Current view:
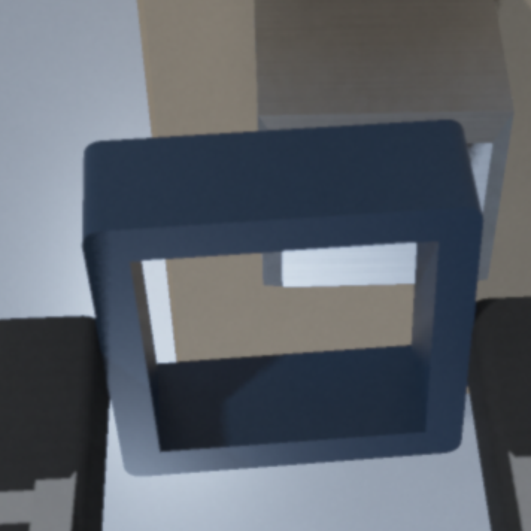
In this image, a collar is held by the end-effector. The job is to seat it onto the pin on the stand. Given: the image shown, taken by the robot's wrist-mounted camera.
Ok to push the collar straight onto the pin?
Not yet. Swing the collar's rear end 2.4° left and 3.2° to the far side, pivoting on its leading end. Move the collar 10 mm right and 5 mm to the far side. Then push it straight on.
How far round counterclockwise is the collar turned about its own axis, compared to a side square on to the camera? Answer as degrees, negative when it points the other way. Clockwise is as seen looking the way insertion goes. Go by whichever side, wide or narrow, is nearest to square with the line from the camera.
-2.1
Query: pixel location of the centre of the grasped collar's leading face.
(280, 263)
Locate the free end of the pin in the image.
(382, 218)
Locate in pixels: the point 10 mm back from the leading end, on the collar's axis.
(289, 347)
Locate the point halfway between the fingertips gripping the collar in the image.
(287, 342)
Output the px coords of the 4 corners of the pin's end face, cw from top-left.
(281, 147), (492, 142), (472, 281), (283, 286)
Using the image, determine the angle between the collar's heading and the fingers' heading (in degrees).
3.7°
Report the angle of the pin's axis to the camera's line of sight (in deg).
47.0°
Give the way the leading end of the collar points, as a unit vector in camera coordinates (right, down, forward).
[-0.10, -0.78, 0.62]
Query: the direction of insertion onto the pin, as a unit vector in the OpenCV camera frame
[-0.06, -0.81, 0.58]
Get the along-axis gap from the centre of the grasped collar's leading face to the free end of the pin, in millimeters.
9 mm
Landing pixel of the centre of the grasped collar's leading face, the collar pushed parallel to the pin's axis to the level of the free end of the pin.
(277, 187)
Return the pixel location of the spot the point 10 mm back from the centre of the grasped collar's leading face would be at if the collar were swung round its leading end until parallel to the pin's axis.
(284, 351)
